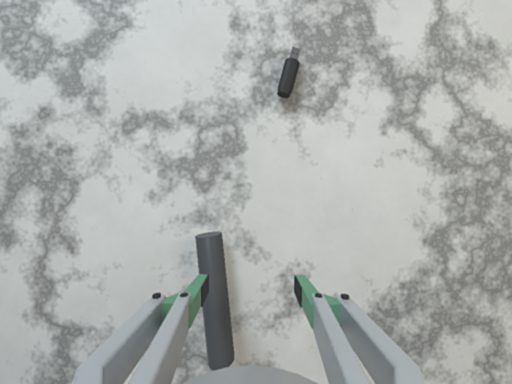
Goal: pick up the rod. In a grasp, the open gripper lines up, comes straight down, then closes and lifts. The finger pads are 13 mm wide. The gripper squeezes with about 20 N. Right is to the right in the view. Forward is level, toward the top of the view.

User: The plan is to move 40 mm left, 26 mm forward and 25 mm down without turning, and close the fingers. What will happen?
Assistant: It slips out of the fingers as they lift.

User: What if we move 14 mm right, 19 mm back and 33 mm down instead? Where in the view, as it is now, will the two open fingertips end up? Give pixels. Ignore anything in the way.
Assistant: [232, 287] and [302, 288]

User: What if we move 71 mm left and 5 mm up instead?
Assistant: [107, 286] and [196, 287]
